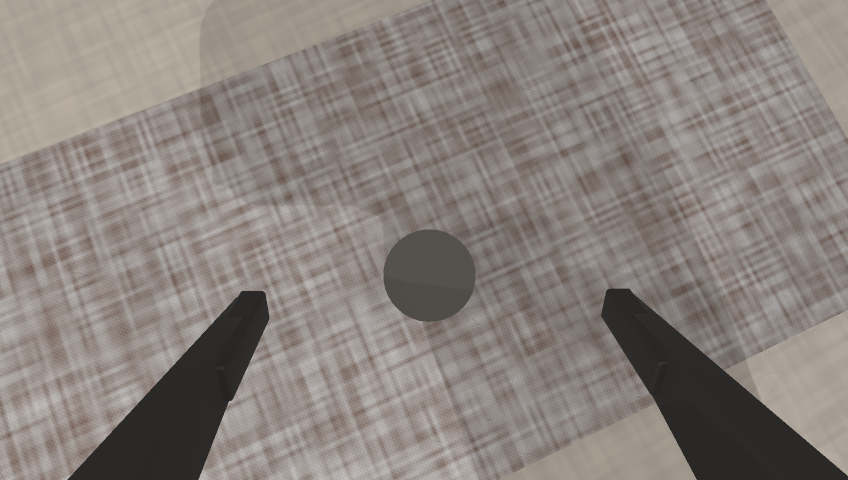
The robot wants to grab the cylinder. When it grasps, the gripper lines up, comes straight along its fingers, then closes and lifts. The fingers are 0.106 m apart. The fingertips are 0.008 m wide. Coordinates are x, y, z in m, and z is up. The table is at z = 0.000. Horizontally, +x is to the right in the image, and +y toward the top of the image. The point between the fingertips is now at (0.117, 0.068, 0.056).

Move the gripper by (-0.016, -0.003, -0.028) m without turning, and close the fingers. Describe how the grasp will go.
A finger catches its edge, and pushes it aside.

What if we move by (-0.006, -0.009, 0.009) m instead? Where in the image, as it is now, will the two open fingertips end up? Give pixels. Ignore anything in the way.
(237, 335) and (598, 331)

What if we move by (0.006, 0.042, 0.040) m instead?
(254, 127) and (683, 128)

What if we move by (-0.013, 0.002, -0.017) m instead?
(244, 301) and (546, 299)

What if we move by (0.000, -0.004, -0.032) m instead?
(293, 318) and (569, 316)

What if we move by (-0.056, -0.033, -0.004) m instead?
(82, 413) and (427, 408)

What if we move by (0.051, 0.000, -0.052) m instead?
(425, 307) and (669, 305)
